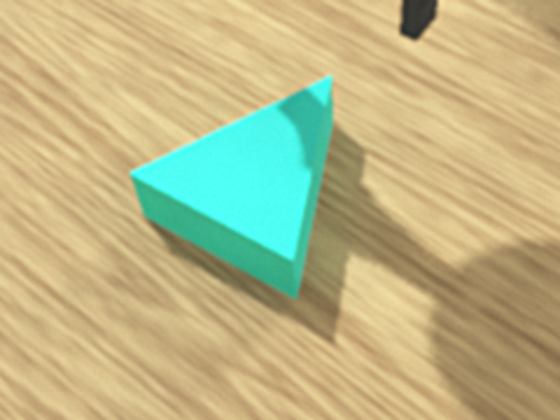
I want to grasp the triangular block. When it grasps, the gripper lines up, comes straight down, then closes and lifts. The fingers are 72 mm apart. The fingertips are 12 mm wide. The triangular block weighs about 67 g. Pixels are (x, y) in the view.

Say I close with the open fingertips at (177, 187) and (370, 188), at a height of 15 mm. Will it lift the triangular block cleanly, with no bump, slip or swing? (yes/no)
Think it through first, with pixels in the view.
Way in: a finger hits the triangular block at (173, 155).
Answer: no
